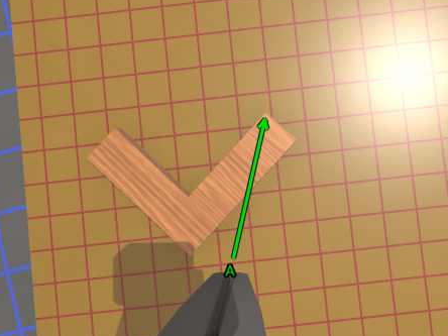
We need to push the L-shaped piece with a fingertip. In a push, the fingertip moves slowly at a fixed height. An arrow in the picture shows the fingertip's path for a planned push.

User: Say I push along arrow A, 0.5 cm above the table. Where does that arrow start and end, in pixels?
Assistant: From (233, 257) to (264, 119)

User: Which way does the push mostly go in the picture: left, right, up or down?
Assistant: up

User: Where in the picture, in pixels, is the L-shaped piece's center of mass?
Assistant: (194, 180)

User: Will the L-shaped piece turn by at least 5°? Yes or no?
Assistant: Yes
